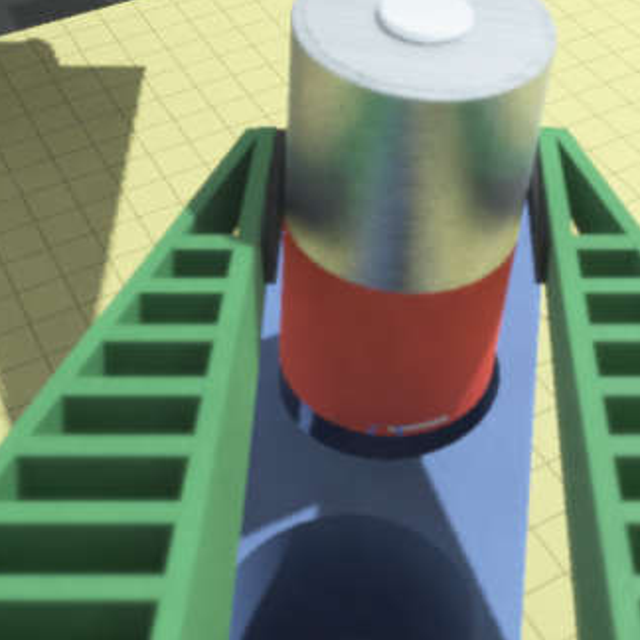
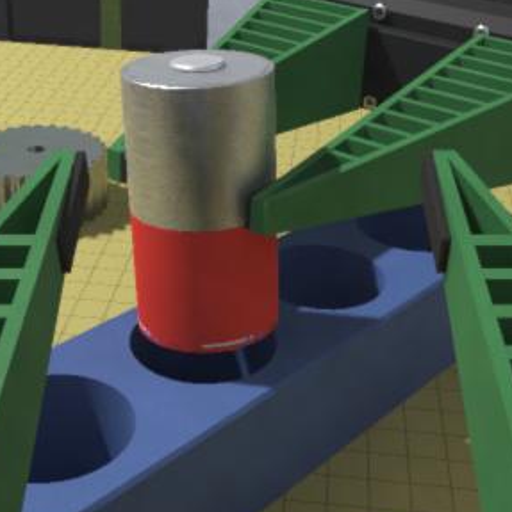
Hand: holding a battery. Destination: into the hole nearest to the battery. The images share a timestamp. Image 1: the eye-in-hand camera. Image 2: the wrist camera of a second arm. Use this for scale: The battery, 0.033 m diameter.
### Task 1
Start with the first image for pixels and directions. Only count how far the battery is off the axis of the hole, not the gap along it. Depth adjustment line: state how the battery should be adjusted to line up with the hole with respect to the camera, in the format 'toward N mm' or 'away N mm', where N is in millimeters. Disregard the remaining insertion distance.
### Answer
away 1.3 mm
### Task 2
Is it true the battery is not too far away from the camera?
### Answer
Yes
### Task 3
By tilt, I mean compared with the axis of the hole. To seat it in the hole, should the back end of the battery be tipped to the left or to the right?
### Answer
left
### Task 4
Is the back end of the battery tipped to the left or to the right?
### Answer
right
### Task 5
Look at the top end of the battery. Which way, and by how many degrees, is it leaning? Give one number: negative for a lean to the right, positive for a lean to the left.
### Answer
-5°
